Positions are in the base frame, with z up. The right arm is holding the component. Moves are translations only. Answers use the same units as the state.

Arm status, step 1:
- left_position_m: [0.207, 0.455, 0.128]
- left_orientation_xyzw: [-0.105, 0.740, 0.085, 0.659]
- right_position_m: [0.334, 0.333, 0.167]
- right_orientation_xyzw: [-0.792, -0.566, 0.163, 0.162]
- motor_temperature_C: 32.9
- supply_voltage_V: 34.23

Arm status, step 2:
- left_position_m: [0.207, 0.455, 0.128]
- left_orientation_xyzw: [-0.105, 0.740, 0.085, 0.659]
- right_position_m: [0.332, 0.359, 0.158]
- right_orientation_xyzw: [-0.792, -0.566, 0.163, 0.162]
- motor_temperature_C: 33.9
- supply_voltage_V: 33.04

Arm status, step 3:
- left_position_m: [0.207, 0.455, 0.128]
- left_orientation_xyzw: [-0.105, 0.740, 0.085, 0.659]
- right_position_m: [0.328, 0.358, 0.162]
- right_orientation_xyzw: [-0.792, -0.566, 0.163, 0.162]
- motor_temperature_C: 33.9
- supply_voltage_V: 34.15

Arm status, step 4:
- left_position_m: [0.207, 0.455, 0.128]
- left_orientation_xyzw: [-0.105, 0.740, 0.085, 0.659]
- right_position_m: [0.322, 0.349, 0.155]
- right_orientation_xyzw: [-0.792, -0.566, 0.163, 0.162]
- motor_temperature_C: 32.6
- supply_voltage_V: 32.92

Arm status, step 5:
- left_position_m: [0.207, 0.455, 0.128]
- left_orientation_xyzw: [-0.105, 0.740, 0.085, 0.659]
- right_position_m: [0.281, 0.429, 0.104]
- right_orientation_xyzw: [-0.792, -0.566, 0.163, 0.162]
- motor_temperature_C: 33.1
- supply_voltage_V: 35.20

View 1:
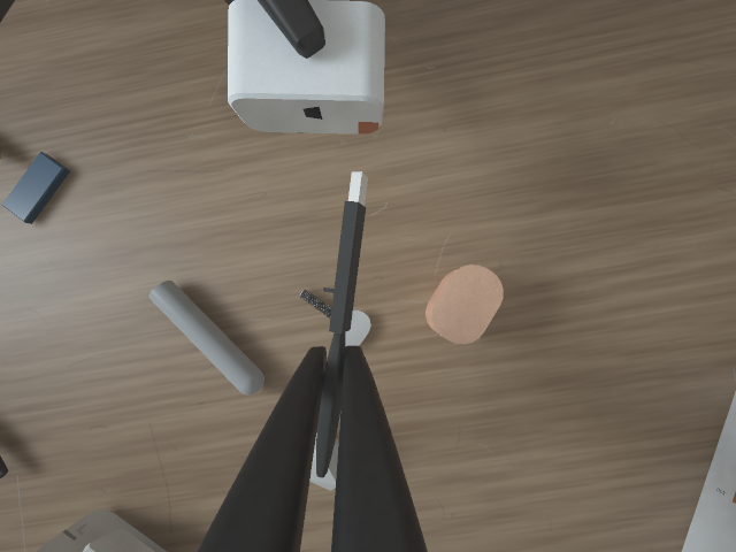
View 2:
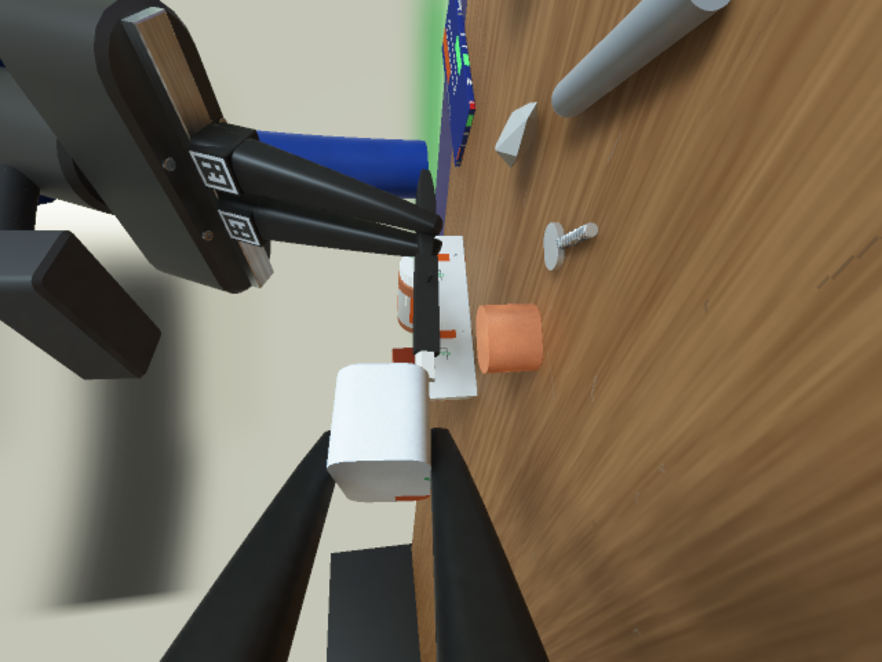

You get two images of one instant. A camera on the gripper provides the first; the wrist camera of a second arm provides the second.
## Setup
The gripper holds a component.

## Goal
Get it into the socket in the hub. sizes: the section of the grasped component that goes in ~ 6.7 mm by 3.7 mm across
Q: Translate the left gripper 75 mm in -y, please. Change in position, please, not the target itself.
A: [0.000, -0.075, 0.000]
